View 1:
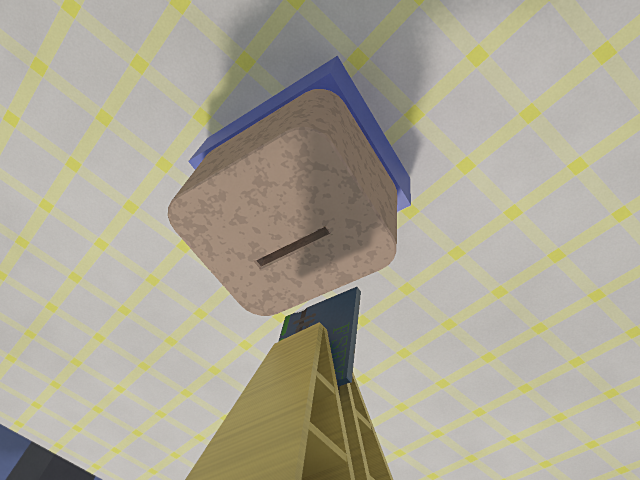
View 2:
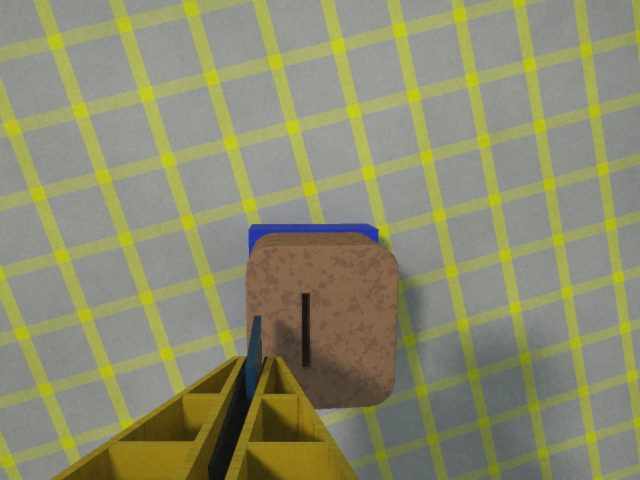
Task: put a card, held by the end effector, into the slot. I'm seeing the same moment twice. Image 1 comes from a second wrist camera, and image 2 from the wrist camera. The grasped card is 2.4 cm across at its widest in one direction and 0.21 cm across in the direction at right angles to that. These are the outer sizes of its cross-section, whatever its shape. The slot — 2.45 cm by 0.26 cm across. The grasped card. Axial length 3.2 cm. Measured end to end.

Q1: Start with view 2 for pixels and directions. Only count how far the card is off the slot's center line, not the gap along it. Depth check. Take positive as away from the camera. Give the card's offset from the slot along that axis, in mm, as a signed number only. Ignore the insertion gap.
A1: +2
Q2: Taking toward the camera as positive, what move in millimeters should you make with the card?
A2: 2 mm
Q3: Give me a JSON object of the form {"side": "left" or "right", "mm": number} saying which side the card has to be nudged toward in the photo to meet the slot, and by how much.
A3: {"side": "right", "mm": 15}
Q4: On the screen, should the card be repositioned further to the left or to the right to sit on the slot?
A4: It should be repositioned further to the right.
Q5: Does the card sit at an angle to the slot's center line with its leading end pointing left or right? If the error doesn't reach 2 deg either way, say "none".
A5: none
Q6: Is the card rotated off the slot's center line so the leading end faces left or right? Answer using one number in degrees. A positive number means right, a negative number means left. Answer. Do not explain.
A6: 0.0
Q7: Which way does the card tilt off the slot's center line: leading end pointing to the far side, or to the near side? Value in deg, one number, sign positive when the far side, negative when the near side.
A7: 0.0
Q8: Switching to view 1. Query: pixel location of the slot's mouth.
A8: [291, 248]
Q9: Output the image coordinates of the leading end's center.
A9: [322, 304]
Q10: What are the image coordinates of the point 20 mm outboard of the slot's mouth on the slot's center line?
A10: [277, 292]
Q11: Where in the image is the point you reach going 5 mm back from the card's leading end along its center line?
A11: [319, 315]
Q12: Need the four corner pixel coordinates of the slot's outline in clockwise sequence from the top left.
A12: [255, 261], [325, 227], [329, 234], [260, 267]
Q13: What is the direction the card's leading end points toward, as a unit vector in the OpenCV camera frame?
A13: [0.12, -0.55, 0.83]
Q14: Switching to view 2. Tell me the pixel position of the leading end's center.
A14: [258, 355]
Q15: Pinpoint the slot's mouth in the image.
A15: [306, 331]
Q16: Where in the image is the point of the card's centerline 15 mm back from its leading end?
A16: [255, 380]
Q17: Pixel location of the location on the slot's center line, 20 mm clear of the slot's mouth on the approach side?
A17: [311, 359]
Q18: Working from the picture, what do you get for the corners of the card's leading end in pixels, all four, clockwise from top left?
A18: [254, 315], [261, 315], [262, 393], [255, 394]
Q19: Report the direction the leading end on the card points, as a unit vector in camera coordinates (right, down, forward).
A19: [-0.10, -0.15, 0.98]
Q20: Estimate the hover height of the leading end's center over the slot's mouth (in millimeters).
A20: 10
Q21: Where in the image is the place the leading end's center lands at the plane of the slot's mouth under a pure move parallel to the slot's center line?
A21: [260, 340]
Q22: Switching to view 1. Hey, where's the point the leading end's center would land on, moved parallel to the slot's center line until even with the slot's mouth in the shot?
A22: [326, 281]
